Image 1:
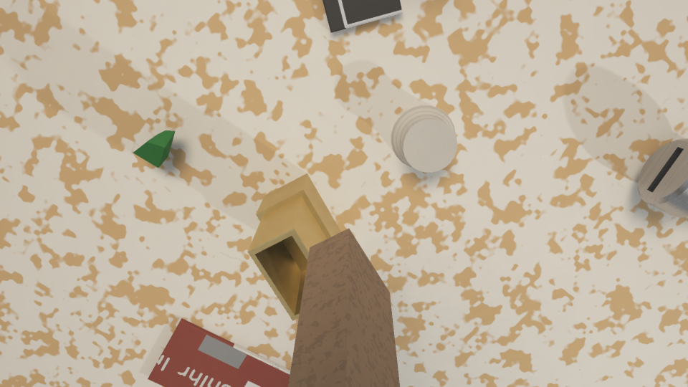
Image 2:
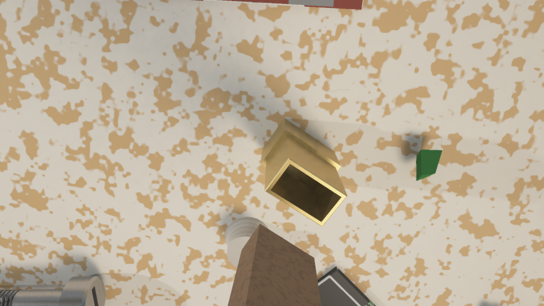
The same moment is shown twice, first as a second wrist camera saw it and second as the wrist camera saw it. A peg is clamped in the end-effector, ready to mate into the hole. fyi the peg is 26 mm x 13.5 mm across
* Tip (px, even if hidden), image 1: [350, 268]
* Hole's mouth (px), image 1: [293, 276]
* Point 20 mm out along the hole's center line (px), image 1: [287, 307]
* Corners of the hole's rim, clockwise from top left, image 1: [254, 254], [291, 235], [330, 298], [294, 315]
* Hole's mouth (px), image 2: [306, 193]
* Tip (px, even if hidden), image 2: [277, 252]
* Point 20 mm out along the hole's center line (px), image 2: [310, 215]
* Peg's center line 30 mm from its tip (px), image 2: [275, 293]
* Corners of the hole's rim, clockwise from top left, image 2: [290, 163], [341, 197], [321, 222], [270, 190]
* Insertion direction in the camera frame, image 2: [0.01, -0.32, 0.95]
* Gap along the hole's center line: 15.8 mm
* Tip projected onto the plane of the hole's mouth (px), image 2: [277, 232]
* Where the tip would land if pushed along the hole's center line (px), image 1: [349, 247]

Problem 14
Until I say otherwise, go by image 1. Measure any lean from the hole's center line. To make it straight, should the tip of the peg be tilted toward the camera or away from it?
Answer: The tip should be tilted 7° away from the camera.

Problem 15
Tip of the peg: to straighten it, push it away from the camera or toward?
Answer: Away

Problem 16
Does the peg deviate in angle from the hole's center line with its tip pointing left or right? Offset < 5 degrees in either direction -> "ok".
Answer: ok

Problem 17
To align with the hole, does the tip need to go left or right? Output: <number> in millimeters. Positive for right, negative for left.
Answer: -18.4

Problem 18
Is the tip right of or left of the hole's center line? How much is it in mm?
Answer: Right, 18.4 mm

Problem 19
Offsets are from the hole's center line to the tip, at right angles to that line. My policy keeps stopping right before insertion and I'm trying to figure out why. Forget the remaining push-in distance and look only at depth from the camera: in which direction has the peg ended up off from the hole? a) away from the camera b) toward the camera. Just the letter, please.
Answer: b

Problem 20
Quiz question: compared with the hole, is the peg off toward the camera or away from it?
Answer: Toward it

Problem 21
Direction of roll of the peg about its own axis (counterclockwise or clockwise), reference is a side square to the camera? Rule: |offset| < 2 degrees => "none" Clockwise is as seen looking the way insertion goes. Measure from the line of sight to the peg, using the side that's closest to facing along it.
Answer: Counterclockwise

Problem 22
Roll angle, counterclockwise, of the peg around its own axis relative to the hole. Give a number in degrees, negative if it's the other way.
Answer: 1
